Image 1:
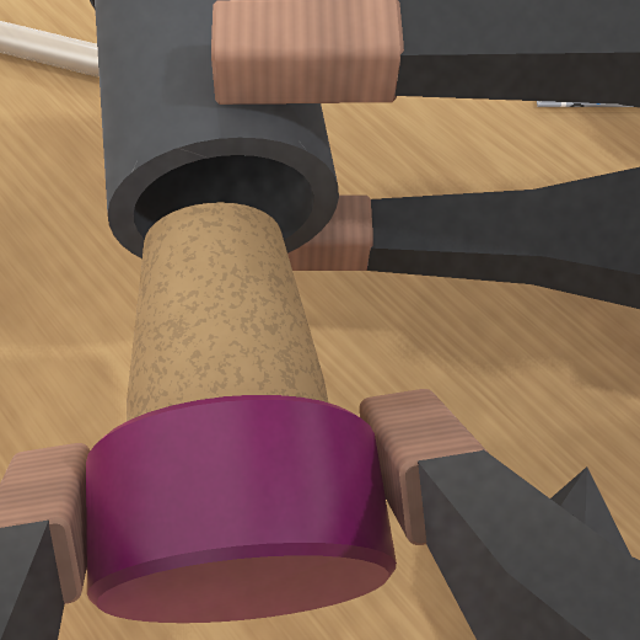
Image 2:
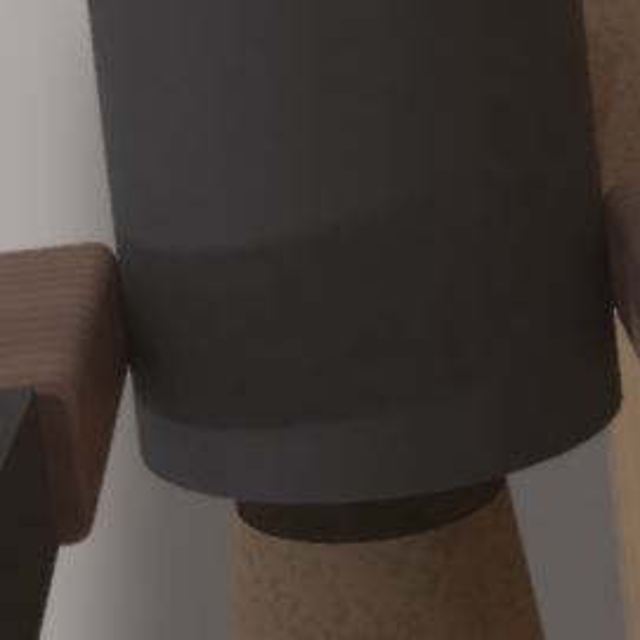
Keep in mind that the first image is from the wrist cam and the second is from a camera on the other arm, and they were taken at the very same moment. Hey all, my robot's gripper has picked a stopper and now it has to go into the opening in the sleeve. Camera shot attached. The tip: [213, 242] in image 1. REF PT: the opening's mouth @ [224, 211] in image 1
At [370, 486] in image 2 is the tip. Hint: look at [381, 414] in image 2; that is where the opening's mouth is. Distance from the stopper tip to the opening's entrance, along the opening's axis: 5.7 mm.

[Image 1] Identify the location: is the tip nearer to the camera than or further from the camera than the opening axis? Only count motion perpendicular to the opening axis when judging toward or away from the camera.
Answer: nearer
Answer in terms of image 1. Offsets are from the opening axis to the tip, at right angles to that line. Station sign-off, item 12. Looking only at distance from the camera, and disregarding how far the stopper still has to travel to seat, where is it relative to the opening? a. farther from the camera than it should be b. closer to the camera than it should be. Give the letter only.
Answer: b
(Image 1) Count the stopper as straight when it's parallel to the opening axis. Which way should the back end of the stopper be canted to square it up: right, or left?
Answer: It should be canted right.
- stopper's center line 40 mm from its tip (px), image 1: [238, 532]
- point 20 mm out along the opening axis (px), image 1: [241, 337]
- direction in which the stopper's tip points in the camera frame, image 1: [-0.09, -0.87, 0.49]
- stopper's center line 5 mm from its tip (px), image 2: [378, 555]
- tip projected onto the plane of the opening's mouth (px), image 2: [361, 406]
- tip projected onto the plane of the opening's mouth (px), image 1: [208, 208]
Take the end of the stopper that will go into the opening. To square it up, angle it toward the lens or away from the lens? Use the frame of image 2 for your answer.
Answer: Away from the lens
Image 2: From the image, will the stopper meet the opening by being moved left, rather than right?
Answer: No
